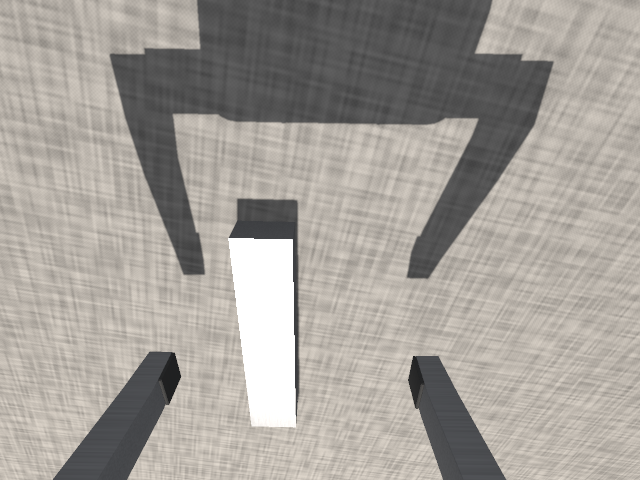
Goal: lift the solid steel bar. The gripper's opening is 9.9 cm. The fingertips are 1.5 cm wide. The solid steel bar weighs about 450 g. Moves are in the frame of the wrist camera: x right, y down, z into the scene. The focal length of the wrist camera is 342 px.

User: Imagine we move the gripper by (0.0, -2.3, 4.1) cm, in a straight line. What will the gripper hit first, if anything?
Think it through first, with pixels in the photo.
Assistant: Path of the gripper's tip: (294, 366) to (300, 296)
Height above the table: 4.0 cm to -0.7 cm
After 4.1 cm, a finger hits the table at (208, 312).
Answer: The table
